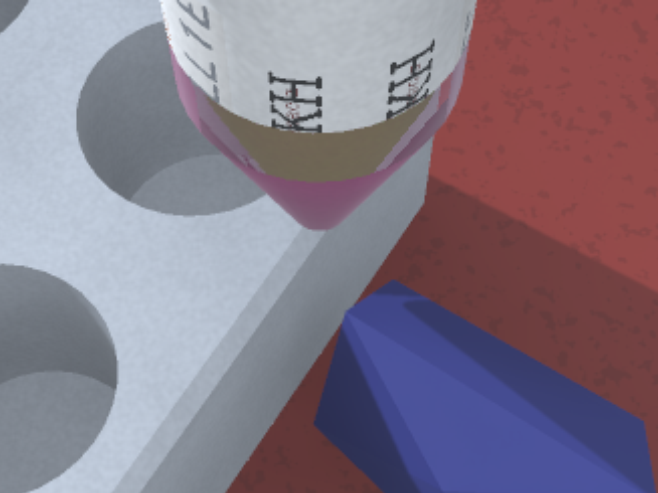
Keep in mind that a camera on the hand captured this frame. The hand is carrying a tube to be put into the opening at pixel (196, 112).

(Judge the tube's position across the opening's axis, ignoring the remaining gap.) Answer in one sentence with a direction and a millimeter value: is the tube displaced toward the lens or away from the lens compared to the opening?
It is displaced 15.6 mm toward the lens.

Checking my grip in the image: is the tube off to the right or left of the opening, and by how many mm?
Right, 13.4 mm
